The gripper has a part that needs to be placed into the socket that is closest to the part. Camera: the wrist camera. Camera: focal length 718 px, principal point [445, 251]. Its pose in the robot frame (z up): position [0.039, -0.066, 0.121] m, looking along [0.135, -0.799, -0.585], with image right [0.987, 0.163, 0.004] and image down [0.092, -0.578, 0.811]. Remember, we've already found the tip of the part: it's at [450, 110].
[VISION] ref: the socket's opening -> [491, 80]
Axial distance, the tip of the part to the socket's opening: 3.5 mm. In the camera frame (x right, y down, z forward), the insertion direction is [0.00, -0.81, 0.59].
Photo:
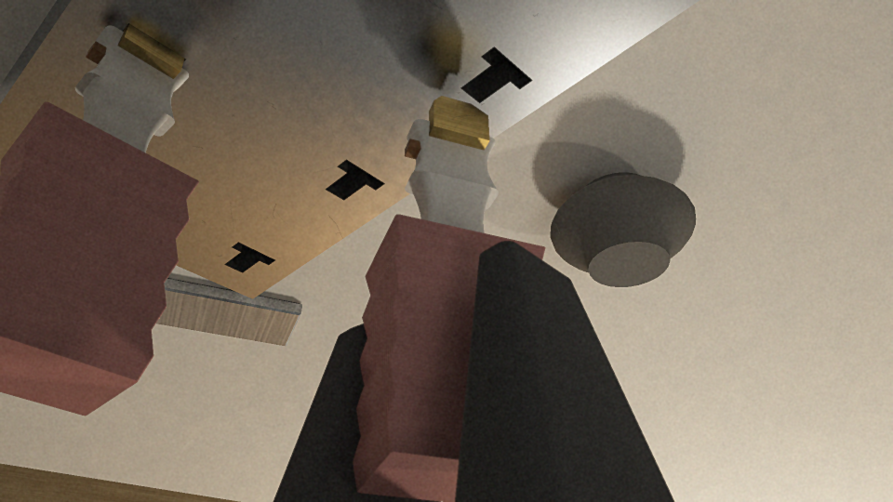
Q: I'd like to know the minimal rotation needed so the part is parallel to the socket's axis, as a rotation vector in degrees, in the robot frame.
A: [0, 0, 0]
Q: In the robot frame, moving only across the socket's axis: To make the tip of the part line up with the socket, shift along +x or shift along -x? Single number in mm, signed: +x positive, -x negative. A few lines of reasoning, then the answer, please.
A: Move right ≈ 7.2 mm, along [0.98, 0.22, 0.00]
Move farther from the camera ≈ -3.4 mm, along [0.22, -0.98, 0.00]
x: 7.2 × 0.98 + -3.4 × 0.22 = 6.3 mm
=> 6.3
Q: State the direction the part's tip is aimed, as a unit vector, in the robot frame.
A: [0.00, 0.00, -1.00]
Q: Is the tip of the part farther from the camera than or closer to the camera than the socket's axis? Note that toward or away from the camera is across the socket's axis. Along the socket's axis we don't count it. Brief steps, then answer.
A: Tip at [450, 110], socket at [491, 80]
Gap along the axis ≈ 3.5 mm
Pushed straight in, it lands at [450, 97]
Its miss has a component of 15.0 px farther from the camera
Scale that way ≈ 4.4 px/mm
Offset = 15.0 / 4.4 = 3.4 mm
=> Farther
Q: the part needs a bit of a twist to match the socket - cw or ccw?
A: cw
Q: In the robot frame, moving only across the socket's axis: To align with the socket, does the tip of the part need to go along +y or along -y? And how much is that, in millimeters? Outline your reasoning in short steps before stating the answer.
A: Move right ≈ 7.2 mm, along [0.98, 0.22, 0.00]
Move farther from the camera ≈ -3.4 mm, along [0.22, -0.98, 0.00]
y: 7.2 × 0.22 + -3.4 × -0.98 = 4.9 mm
=> 4.9 mm +y
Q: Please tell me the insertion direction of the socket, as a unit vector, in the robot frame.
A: [0.00, 0.00, -1.00]
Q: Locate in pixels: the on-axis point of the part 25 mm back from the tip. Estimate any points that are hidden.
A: [452, 224]
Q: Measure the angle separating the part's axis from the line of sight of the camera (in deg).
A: 43
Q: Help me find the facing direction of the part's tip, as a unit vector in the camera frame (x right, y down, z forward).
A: [0.00, -0.81, 0.59]
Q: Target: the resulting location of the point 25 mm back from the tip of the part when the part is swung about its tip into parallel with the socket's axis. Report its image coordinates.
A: [452, 224]
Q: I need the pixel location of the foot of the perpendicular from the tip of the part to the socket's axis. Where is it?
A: [492, 94]
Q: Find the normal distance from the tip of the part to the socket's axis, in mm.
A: 8.0
